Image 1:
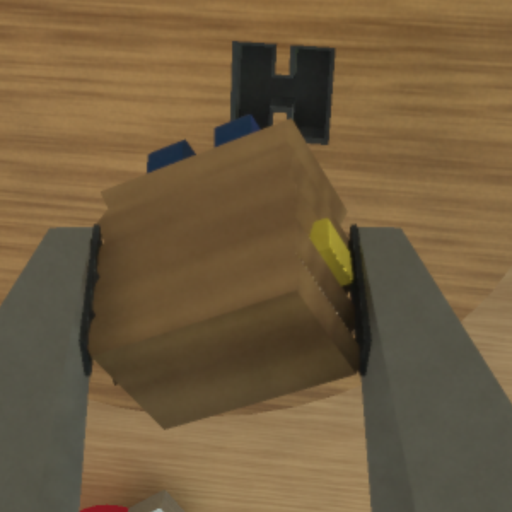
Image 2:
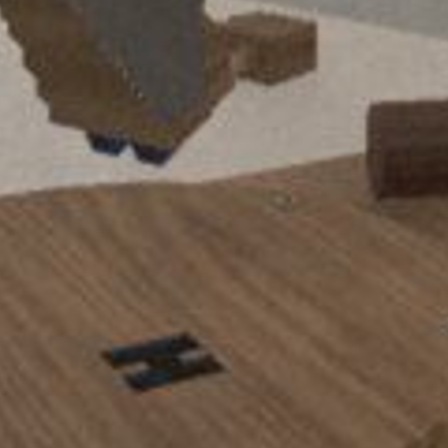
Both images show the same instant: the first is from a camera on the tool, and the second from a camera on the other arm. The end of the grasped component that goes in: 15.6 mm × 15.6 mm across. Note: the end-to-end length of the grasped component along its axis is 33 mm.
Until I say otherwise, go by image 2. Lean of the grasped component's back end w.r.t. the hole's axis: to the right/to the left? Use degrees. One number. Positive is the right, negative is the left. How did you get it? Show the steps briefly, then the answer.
Tip at (154, 133)
10 mm back along its center line: (135, 86)
If it were straight, that would be at (150, 77)
The difference has a component of 16.1 px to the left
At about 6.02 px/mm, that's 16.1 / 6.02 = 2.7 mm
Its back end leans asin(2.7 / 10) = 16° that way, so its tip points to the right
Final answer: -16

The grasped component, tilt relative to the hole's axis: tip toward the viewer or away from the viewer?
away

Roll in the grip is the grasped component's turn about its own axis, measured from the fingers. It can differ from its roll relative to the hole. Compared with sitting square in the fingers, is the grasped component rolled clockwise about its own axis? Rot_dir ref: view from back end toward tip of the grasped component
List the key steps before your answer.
Across its tip, its midline runs from (128, 159) to (178, 108)
Square in the fingers, that would run from (116, 153) to (191, 113)
So it's rolled about 27° anticlockwise
Final answer: no

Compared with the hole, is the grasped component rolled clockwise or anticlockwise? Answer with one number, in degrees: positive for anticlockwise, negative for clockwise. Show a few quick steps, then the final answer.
Across its tip, its midline runs from (128, 159) to (178, 108)
Matched to the hole, that would run from (116, 153) to (191, 113)
So it's rolled about 27° anticlockwise
Final answer: 27

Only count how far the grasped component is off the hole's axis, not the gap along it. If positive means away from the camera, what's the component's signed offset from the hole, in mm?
+4.5 mm

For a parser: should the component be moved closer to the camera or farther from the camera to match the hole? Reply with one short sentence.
It should be moved closer to the camera.

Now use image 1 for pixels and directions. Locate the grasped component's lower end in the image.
(225, 169)

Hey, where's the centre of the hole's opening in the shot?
(281, 93)

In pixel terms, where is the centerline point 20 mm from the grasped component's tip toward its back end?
(225, 278)

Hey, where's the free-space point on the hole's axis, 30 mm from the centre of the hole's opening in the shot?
(261, 156)

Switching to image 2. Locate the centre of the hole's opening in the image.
(162, 361)

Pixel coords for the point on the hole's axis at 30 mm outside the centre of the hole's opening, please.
(153, 208)

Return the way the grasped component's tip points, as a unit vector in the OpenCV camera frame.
[0.20, 0.70, 0.69]

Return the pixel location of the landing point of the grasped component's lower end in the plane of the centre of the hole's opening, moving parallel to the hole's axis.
(166, 350)

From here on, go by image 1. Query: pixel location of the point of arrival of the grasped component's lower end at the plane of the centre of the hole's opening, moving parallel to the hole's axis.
(260, 79)
